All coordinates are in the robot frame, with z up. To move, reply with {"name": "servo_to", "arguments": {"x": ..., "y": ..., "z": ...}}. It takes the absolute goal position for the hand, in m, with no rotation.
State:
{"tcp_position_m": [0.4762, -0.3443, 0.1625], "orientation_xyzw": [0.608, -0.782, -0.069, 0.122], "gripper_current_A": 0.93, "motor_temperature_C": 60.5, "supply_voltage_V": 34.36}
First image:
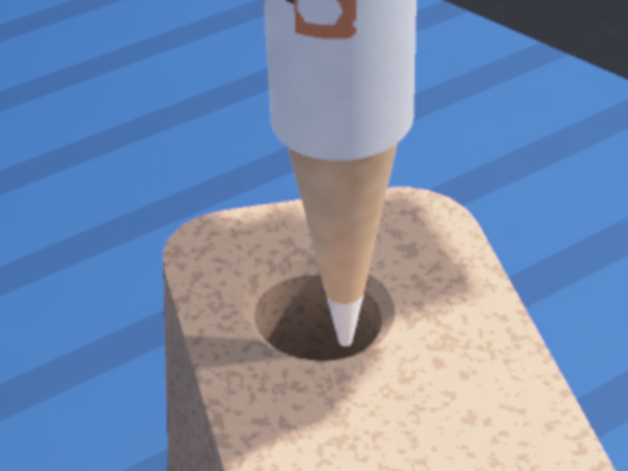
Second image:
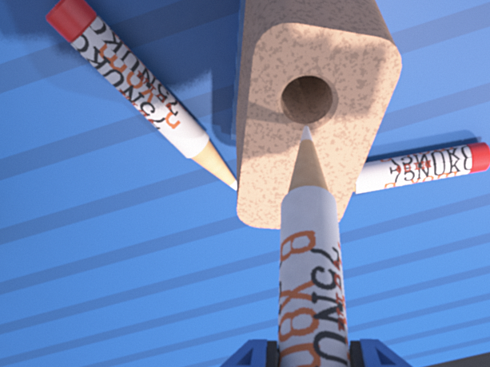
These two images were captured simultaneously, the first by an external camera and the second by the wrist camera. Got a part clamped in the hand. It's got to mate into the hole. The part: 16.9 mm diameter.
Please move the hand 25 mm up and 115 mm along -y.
{"name": "servo_to", "arguments": {"x": 0.4762, "y": -0.4593, "z": 0.1875}}
